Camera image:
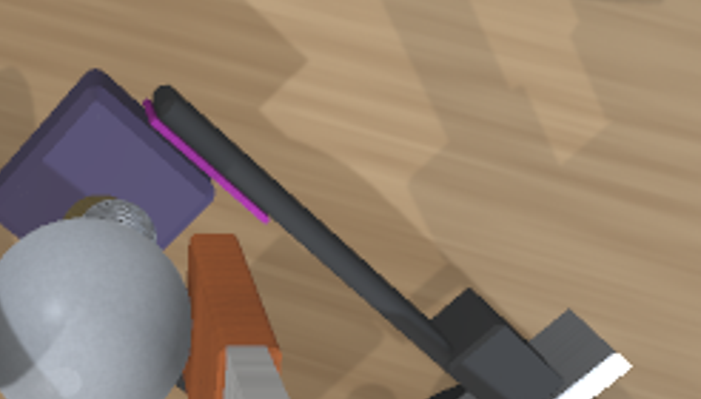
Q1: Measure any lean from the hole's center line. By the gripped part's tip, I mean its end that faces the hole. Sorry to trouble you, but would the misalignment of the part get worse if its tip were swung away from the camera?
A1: No
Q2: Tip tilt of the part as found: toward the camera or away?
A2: As found, the tip is tilted 3° toward the camera.
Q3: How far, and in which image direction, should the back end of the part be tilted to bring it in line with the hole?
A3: 10° to the right
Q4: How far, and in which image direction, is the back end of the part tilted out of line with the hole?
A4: 10° to the left
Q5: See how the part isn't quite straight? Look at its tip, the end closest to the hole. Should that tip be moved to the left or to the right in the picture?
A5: Left
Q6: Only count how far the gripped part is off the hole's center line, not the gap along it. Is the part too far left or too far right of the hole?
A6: right
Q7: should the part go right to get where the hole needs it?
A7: no
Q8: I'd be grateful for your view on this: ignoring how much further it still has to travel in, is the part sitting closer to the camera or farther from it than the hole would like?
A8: closer
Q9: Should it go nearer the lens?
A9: No
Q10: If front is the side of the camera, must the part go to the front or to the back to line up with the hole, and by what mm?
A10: To the back, 8 mm.
